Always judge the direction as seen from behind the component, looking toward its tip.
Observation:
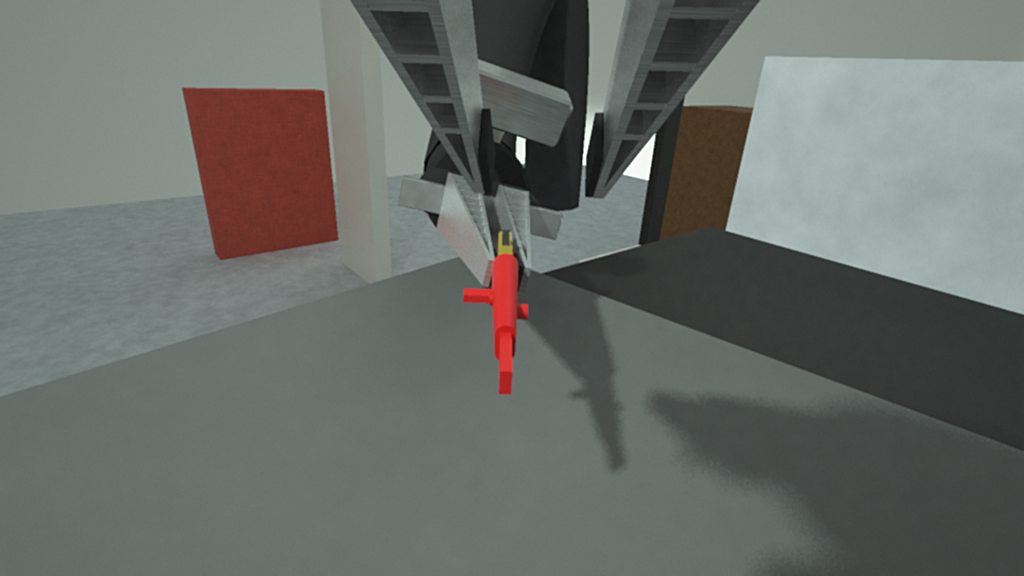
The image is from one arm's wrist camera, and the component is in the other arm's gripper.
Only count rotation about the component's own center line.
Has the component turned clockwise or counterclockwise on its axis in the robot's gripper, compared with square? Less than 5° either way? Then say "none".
Clockwise
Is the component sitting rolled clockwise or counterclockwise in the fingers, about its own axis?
Clockwise
